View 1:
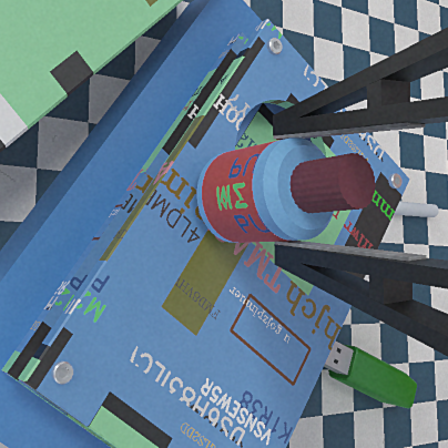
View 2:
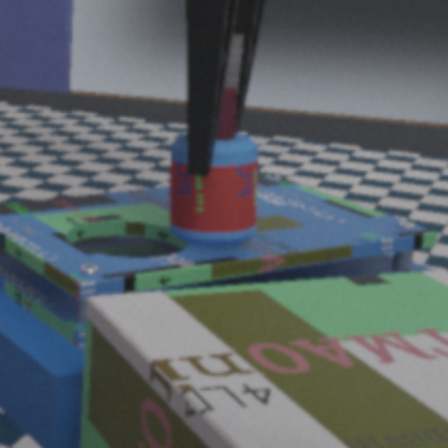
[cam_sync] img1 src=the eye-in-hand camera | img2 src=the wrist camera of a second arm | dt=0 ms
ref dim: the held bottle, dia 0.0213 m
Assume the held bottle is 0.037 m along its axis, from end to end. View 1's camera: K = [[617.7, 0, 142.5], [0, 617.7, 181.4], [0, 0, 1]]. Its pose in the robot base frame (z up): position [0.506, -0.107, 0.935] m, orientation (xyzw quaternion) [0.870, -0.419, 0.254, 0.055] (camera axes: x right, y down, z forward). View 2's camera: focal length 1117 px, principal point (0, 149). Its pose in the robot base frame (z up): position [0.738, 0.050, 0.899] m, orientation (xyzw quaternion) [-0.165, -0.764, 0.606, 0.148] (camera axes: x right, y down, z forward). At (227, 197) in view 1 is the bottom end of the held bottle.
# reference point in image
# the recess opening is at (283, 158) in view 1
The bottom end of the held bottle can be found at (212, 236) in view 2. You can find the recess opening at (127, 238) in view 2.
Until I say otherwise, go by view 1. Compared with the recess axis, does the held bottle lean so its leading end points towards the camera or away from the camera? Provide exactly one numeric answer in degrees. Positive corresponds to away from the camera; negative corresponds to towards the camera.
-3.3
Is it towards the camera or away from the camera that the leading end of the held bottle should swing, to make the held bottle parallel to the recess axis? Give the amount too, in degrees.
3.3° away
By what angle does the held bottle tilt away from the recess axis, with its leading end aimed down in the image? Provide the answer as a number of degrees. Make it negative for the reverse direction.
-1.1
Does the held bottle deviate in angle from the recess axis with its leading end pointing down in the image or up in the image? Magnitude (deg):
1.1° up
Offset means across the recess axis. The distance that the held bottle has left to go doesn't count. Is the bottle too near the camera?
Yes
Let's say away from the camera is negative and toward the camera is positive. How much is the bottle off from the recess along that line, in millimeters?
+20.5 mm
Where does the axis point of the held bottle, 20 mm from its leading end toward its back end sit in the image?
(289, 189)
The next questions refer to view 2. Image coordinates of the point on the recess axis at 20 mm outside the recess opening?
(131, 160)
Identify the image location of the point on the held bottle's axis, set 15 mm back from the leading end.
(213, 178)
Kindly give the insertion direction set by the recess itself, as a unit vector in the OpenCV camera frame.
[-0.02, 0.97, 0.22]
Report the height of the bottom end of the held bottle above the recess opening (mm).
0.7
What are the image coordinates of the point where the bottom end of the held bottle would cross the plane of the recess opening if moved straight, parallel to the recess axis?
(212, 239)
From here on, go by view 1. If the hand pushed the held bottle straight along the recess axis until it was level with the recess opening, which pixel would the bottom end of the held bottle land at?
(225, 198)
